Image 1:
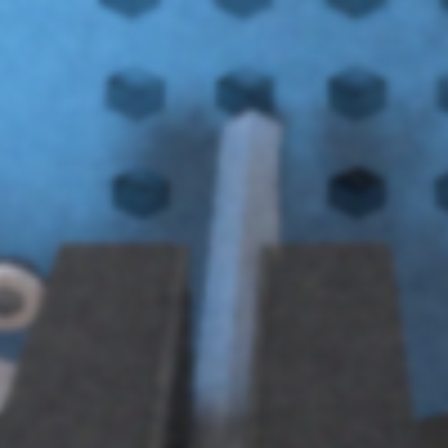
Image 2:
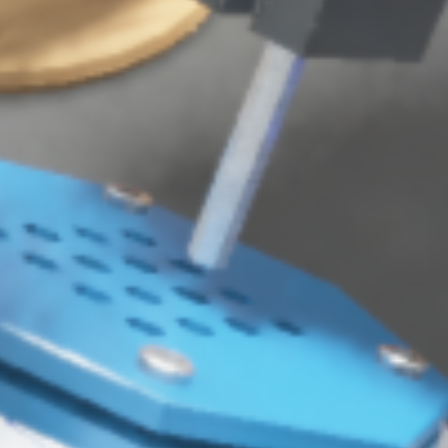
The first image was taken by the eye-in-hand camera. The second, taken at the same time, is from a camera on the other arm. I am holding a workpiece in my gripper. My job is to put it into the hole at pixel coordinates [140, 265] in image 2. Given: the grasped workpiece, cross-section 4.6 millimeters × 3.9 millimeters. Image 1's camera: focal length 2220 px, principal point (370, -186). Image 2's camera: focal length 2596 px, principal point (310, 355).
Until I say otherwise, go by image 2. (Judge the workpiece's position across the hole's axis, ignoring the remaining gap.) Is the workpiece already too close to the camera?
Yes
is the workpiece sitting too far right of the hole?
yes
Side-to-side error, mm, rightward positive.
6.6 mm
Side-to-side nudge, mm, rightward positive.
-6.6 mm
